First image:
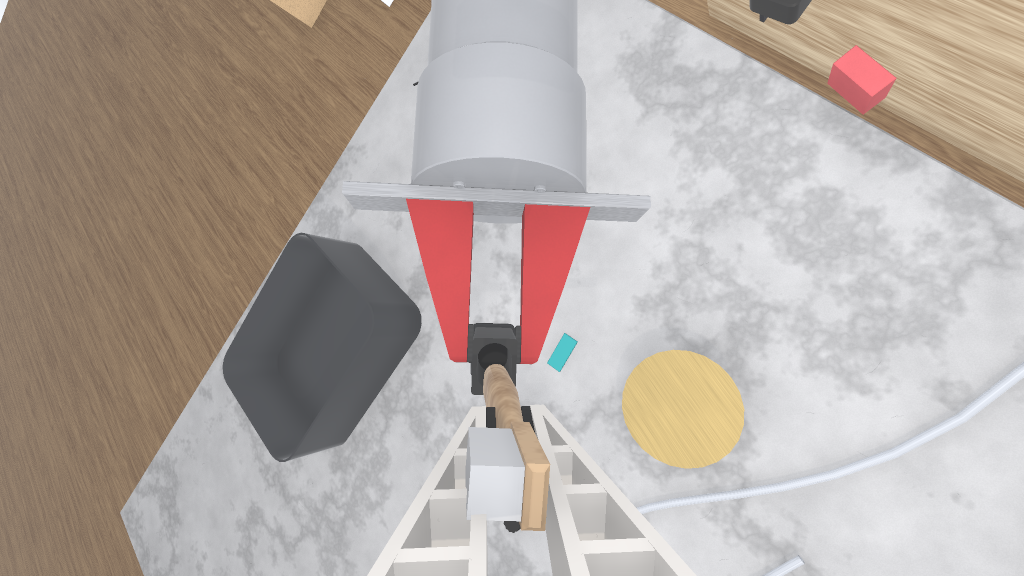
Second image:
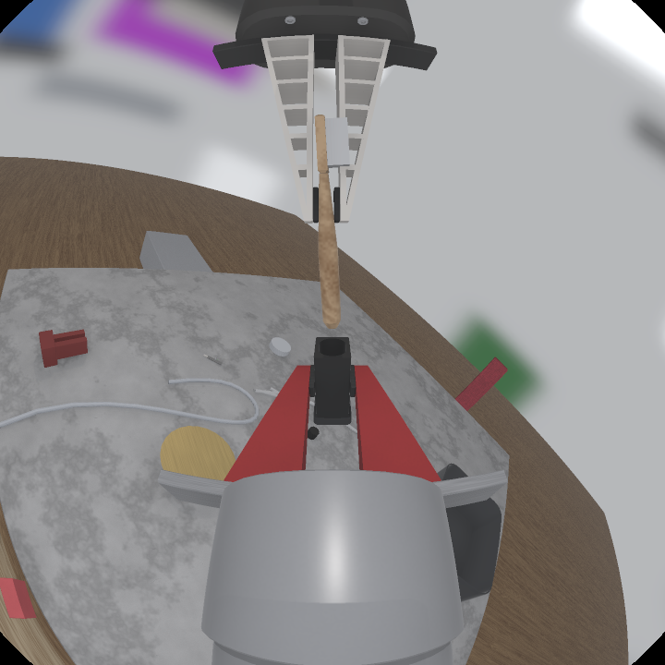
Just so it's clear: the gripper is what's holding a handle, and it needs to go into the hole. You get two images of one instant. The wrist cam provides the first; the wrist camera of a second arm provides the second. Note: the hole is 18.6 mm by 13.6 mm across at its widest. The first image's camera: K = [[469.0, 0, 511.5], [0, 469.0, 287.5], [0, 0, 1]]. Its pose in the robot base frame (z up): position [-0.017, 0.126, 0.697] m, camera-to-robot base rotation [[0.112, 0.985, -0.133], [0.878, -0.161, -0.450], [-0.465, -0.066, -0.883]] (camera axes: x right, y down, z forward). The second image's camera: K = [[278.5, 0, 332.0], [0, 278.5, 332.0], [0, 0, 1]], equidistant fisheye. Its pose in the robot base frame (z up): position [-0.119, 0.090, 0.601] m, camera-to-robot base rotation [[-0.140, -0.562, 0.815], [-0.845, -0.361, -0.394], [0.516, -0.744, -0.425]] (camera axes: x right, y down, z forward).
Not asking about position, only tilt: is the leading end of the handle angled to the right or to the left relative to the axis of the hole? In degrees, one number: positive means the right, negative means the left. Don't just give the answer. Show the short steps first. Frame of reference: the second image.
Leading end at [332, 325]
50 mm back along its center line: [326, 220]
If it were straight, that would be at [332, 219]
The difference has a component of 6.0 px to the left
At about 2.32 px/mm, that's 6.0 / 2.32 = 2.6 mm
Its tail end leans asin(2.6 / 50) = 3° that way, so its leading end points to the right
Answer: 3

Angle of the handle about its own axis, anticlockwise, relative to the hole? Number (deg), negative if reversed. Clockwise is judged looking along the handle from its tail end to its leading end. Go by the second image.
-2

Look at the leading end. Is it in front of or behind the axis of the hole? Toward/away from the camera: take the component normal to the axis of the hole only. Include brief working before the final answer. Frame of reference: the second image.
Leading end at [332, 325], hole at [332, 346]
Gap along the axis ≈ 10.2 mm
Pushed straight in, it lands at [332, 343]
Its miss has a component of 2.8 px away from the viewer
Scale that way ≈ 0.93 px/mm
Offset = 2.8 / 0.93 = 3.0 mm
Answer: behind

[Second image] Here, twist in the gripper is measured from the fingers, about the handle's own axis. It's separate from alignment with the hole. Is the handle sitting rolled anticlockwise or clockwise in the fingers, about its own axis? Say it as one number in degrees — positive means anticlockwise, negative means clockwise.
-5

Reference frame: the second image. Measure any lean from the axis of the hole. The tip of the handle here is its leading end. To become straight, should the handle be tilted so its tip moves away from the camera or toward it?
It should be tilted so its tip moves toward the camera.

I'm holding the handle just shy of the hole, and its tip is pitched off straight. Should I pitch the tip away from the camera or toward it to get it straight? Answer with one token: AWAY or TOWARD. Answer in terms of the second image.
TOWARD

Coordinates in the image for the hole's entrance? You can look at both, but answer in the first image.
[494, 366]

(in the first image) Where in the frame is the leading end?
[494, 380]

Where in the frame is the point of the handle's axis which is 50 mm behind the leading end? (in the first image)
[508, 419]

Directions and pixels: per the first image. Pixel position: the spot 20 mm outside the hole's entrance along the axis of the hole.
[495, 378]

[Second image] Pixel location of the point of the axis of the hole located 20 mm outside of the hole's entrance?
[332, 308]

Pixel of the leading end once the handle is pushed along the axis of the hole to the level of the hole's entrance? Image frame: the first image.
[494, 374]

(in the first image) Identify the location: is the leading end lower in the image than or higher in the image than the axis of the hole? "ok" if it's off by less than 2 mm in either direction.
lower

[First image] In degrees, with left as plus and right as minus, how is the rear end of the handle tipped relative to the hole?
-3°
